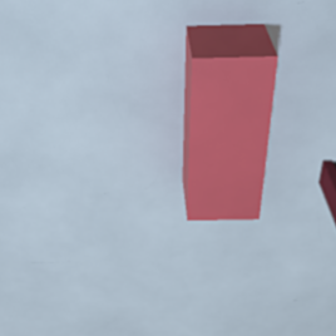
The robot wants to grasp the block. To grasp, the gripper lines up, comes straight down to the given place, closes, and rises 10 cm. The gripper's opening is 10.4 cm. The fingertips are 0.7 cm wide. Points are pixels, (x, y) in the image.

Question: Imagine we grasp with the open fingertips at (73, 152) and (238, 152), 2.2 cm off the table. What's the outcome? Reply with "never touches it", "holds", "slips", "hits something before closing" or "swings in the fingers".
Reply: hits something before closing
